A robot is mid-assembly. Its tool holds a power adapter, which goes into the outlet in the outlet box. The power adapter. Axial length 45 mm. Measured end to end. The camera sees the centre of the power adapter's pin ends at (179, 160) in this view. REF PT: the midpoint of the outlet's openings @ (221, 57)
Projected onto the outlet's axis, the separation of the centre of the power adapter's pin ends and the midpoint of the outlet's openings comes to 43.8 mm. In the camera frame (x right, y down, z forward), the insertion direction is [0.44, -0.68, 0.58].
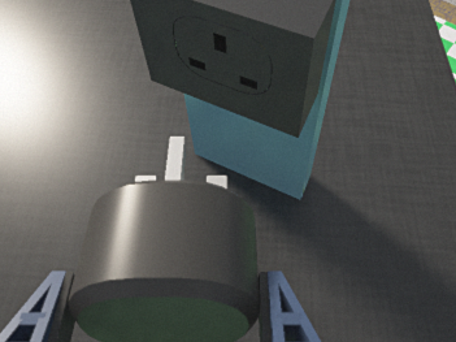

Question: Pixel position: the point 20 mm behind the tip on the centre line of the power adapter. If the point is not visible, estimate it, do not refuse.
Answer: (174, 221)
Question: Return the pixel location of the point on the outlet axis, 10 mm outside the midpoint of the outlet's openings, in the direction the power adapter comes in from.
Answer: (208, 76)
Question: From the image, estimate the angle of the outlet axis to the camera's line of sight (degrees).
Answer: 55.6
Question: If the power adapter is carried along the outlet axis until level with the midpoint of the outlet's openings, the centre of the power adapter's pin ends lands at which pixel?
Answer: (241, 58)
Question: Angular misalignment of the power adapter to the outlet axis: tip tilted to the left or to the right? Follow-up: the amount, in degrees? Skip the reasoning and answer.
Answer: 20.7 degrees left
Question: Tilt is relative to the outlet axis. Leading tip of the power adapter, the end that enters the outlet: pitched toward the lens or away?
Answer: Away
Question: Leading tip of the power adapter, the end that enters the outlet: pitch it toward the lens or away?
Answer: Toward the lens
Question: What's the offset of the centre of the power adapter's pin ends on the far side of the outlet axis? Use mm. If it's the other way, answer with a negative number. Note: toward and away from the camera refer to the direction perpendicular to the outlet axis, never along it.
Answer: -6
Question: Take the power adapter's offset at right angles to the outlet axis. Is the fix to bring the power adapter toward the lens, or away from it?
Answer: Away from the lens, 6 mm.
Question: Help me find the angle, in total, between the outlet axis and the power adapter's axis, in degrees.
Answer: 27.9
